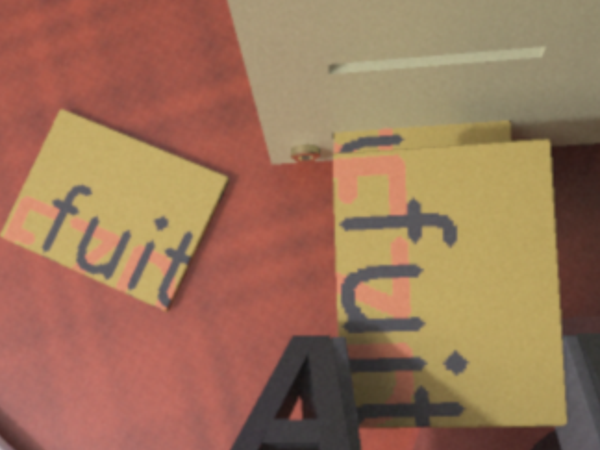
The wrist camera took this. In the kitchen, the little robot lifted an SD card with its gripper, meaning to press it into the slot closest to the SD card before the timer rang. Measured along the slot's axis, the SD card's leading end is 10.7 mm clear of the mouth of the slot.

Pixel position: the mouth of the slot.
[434, 60]

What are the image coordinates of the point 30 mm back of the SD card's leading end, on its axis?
[449, 409]

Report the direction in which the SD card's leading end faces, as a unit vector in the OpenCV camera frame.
[-0.01, -0.99, 0.12]

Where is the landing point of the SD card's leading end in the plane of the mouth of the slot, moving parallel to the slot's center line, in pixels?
[434, 60]

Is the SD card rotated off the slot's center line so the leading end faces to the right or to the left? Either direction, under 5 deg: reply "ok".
ok

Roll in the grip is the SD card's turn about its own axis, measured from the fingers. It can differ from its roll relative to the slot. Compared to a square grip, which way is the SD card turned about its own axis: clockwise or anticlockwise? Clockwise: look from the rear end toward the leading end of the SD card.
anticlockwise

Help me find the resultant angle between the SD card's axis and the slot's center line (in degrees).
0 deg
